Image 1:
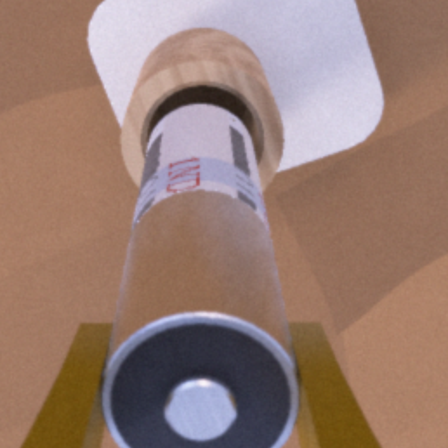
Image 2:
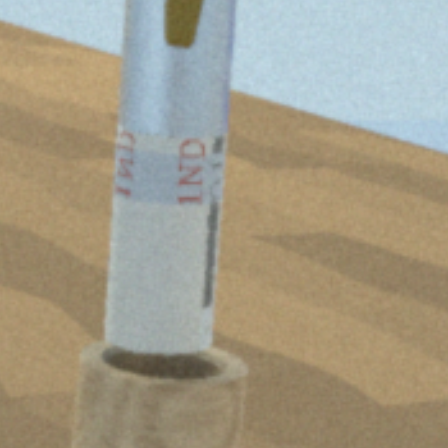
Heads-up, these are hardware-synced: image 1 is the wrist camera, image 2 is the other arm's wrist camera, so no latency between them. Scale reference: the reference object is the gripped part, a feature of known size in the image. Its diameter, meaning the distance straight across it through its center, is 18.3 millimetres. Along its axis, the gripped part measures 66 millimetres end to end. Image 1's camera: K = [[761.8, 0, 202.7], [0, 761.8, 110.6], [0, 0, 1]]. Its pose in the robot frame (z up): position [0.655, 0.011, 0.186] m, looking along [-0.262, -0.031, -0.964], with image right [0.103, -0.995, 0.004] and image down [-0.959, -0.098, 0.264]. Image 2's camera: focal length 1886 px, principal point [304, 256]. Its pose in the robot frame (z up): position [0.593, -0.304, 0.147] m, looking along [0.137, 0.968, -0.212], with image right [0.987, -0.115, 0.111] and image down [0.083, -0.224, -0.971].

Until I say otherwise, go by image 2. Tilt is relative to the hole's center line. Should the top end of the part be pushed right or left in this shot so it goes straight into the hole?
Right.

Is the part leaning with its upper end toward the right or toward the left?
Its upper end is leaning toward the left.

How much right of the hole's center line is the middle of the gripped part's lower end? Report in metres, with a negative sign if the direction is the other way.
-0.001

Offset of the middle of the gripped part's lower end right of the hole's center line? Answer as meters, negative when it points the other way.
-0.001
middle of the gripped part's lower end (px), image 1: [200, 154]
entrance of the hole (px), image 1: [202, 141]
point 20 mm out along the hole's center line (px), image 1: [203, 181]
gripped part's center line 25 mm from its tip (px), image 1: [200, 216]
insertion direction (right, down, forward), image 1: [0.00, -0.26, 0.96]
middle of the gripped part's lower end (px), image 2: [158, 341]
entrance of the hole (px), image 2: [164, 360]
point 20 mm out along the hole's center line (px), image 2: [175, 247]
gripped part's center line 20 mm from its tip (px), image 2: [165, 227]
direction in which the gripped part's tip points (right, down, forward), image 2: [-0.08, 0.97, 0.22]
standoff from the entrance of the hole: 0.003 m
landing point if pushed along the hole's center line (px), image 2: [156, 359]
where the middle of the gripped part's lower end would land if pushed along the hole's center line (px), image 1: [200, 148]
